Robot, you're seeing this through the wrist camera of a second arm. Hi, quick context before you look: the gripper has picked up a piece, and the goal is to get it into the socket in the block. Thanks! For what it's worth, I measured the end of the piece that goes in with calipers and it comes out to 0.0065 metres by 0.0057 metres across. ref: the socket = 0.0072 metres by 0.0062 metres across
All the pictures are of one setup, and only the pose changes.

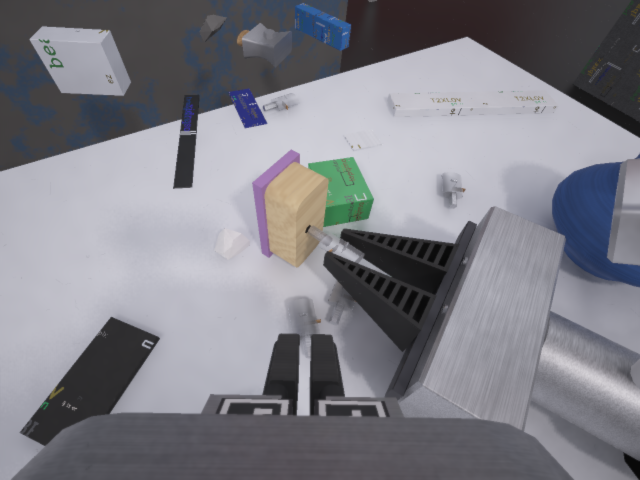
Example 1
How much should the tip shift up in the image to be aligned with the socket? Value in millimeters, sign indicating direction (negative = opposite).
-0.7

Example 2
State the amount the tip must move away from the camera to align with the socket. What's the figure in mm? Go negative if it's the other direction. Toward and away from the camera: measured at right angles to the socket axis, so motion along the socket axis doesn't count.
1.2
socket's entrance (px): [307, 228]
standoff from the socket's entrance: 2.1 mm

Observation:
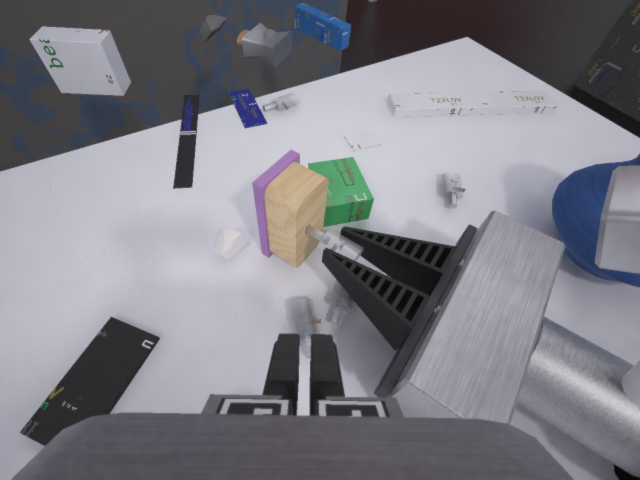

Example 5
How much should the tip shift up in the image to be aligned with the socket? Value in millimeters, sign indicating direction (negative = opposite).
0.0

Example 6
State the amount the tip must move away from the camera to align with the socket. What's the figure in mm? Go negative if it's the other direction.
0.0
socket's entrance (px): [307, 228]
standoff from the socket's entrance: 0.1 mm

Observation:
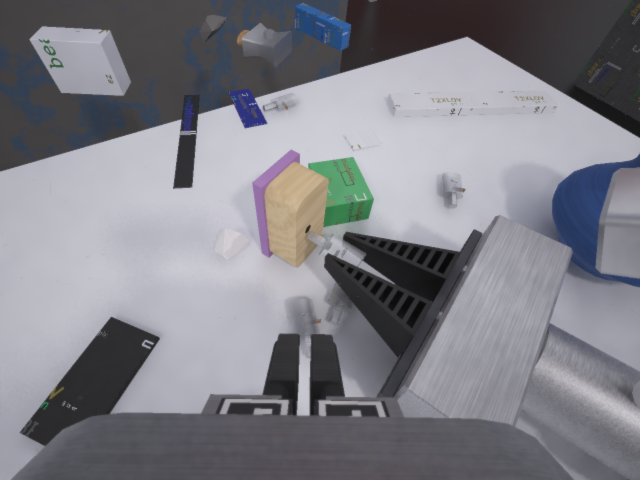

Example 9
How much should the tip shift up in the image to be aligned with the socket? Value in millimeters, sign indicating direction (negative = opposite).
2.5

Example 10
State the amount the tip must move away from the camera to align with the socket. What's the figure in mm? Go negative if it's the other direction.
0.8
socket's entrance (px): [307, 228]
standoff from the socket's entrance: 3.3 mm

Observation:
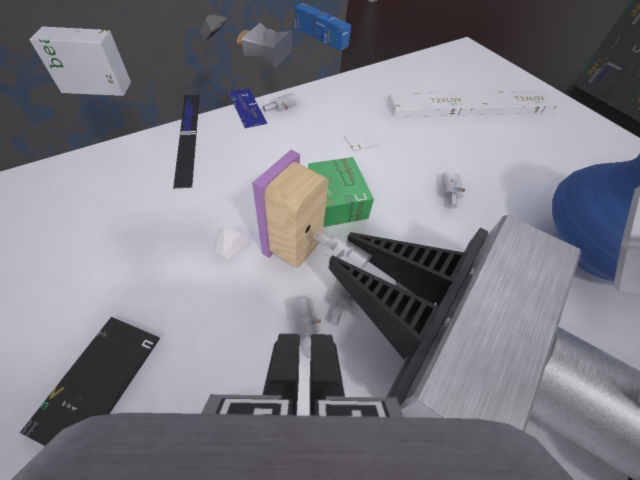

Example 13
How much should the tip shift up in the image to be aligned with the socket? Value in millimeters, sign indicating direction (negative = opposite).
0.4

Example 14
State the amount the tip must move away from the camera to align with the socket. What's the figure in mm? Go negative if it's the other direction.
1.4
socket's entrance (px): [307, 228]
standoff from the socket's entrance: 6.7 mm

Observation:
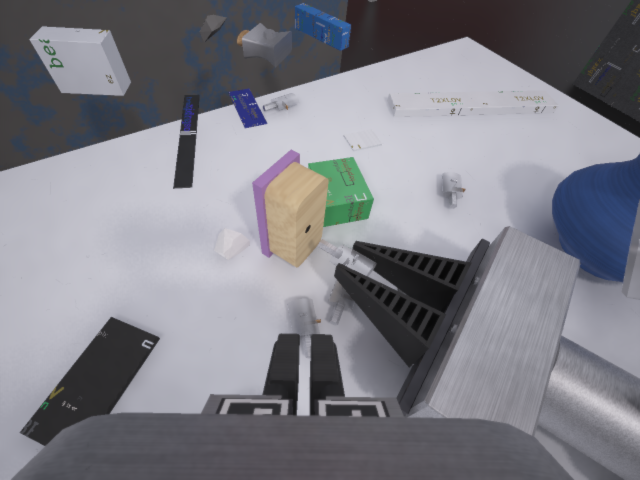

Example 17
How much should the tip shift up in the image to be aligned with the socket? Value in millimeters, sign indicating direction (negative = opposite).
3.8

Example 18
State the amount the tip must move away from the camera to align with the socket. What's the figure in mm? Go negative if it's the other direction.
-3.0
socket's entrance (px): [307, 228]
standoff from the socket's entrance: 11.6 mm

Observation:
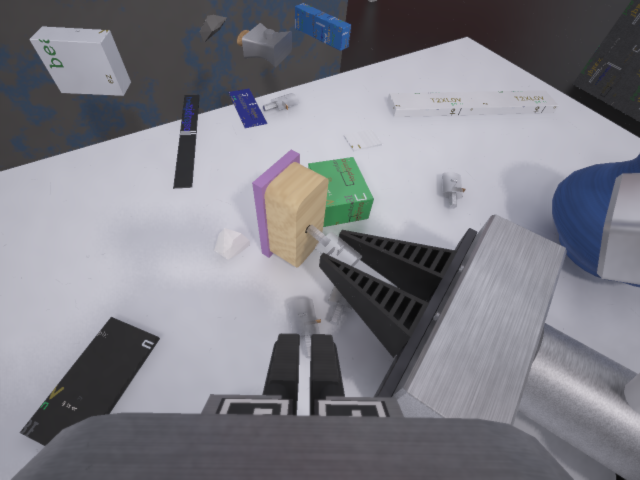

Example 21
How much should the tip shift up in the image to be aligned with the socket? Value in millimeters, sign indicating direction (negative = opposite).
-1.0

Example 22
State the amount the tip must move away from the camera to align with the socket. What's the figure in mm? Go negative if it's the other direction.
1.6
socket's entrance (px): [307, 228]
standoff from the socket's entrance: 1.4 mm
